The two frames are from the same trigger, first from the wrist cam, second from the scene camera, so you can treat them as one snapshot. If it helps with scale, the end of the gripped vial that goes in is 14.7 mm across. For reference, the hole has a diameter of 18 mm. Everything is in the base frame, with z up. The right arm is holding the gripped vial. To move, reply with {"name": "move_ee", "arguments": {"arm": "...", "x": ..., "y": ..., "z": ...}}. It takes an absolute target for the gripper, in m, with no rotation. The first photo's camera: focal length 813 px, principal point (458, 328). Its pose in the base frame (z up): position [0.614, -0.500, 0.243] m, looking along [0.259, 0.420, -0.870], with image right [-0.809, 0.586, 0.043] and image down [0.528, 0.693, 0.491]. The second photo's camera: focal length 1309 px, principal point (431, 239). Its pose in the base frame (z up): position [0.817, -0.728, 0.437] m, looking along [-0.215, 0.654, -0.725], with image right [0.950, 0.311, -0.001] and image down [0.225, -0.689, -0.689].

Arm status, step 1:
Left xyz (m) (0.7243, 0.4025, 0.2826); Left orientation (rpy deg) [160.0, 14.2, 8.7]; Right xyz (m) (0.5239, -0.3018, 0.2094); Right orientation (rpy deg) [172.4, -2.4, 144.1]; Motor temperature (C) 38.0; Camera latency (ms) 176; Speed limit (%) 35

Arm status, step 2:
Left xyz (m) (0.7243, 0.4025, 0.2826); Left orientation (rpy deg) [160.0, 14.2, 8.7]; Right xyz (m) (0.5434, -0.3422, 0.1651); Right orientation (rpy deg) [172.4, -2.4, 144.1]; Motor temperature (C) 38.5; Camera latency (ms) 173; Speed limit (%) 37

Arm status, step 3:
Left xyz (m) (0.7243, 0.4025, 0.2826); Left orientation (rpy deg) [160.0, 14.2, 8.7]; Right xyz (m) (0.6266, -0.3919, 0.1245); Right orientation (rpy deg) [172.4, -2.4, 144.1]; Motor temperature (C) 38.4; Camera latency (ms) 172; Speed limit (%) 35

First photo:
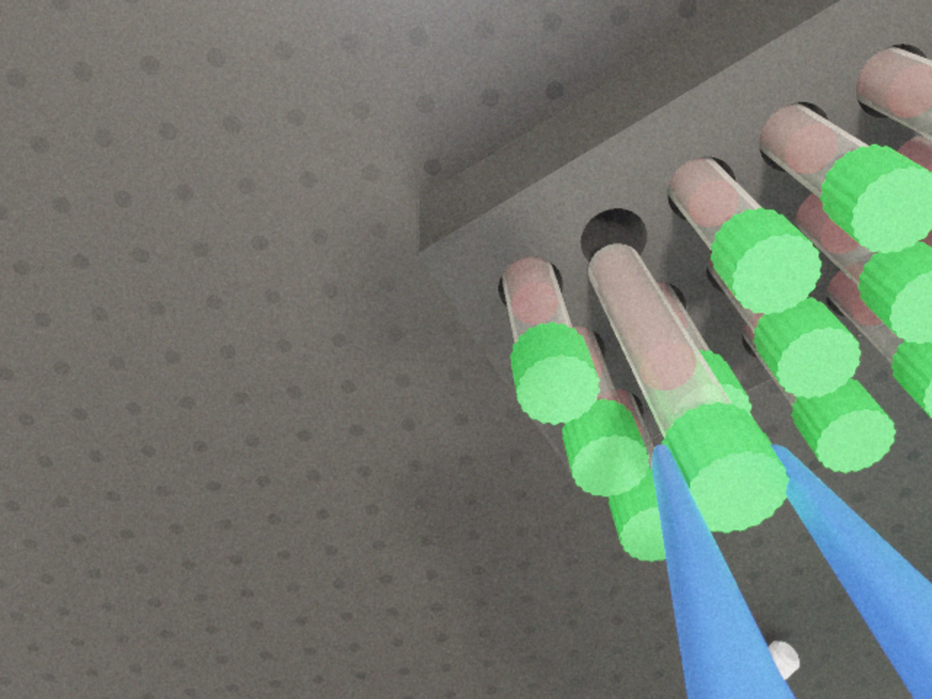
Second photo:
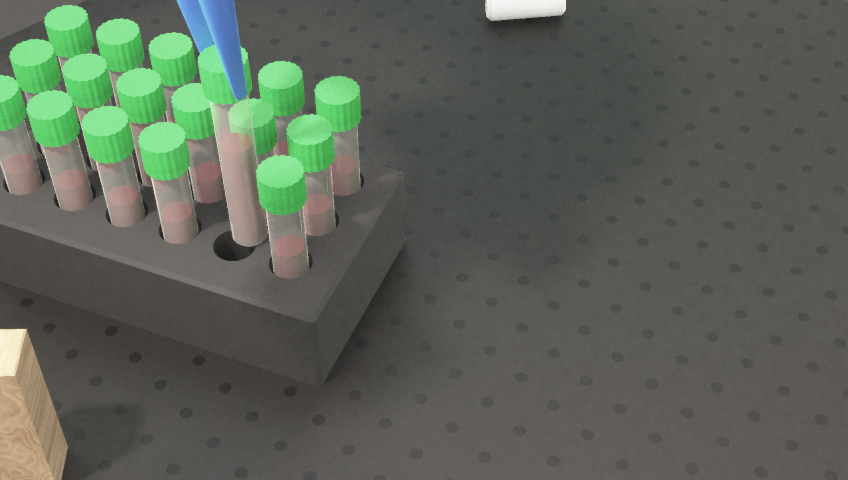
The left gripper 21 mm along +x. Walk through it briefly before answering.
Now at (0.7243, 0.4025, 0.2826)
Move by (0.0210, 0.0000, 0.0000)
x: 0.7243 + 0.0210 = 0.7453
y: 0.4025 + 0.0000 = 0.4025
z: 0.2826 + 0.0000 = 0.2826
=> {"name": "move_ee", "arguments": {"arm": "left", "x": 0.7453, "y": 0.4025, "z": 0.2826}}
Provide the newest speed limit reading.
35%
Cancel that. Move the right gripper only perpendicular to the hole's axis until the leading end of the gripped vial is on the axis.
{"name": "move_ee", "arguments": {"arm": "right", "x": 0.6225, "y": -0.3987, "z": 0.1245}}
